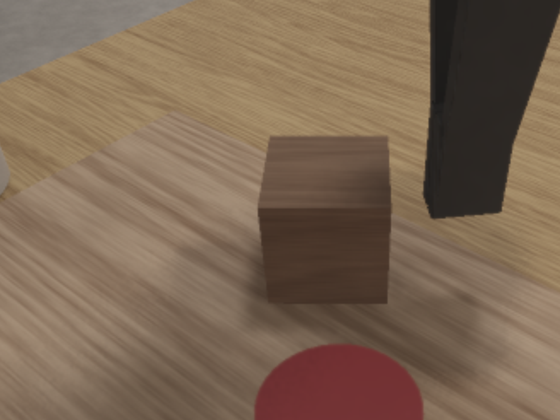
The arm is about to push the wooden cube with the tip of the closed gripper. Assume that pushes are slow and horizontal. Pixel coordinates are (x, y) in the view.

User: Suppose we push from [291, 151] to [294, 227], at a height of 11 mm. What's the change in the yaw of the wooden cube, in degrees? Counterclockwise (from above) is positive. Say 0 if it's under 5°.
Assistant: 17
